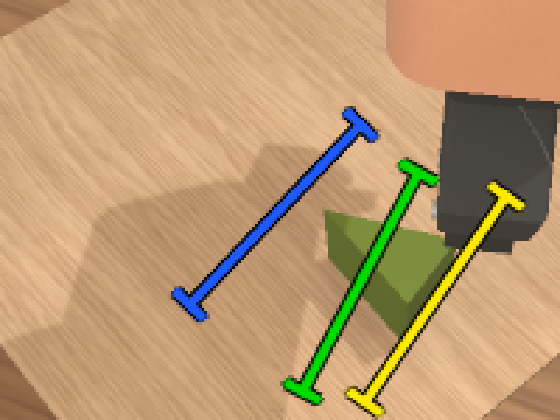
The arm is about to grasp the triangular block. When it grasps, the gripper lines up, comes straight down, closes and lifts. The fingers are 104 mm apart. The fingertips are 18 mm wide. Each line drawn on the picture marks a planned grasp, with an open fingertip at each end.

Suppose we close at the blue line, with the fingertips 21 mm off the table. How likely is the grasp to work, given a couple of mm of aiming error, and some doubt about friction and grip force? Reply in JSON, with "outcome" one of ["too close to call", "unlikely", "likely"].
{"outcome": "unlikely"}
